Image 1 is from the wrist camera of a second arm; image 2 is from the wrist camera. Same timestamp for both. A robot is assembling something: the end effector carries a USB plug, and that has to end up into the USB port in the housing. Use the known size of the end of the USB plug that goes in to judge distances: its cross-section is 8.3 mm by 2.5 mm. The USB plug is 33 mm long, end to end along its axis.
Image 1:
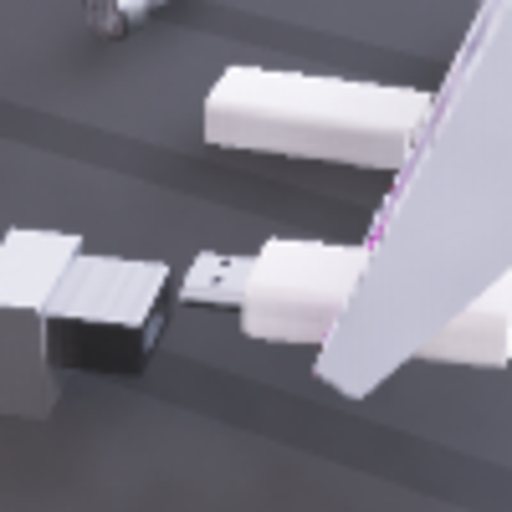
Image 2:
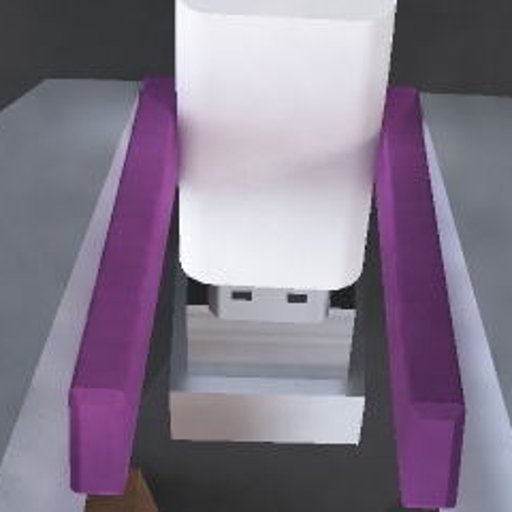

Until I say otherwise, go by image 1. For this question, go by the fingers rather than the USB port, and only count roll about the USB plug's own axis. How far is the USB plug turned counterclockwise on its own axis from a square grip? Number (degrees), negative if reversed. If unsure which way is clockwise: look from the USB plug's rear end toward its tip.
-0.3
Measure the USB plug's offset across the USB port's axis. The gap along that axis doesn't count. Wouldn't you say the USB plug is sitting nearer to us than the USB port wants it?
Yes
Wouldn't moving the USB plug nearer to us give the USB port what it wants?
No
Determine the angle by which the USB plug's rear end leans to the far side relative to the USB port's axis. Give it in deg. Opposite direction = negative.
-0.2
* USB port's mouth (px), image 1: [156, 321]
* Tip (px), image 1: [189, 278]
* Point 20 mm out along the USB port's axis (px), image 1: [347, 344]
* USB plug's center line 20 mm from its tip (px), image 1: [384, 302]
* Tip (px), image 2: [268, 307]
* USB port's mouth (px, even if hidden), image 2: [271, 270]
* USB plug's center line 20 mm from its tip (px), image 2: [278, 125]
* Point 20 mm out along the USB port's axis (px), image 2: [280, 93]
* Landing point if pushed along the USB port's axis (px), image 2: [267, 334]
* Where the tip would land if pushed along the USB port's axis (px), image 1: [156, 274]
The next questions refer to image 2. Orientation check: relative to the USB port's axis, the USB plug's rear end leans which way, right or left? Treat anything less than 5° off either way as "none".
none
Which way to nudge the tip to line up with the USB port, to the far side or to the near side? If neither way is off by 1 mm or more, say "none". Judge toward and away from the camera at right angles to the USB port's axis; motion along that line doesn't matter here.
Far side
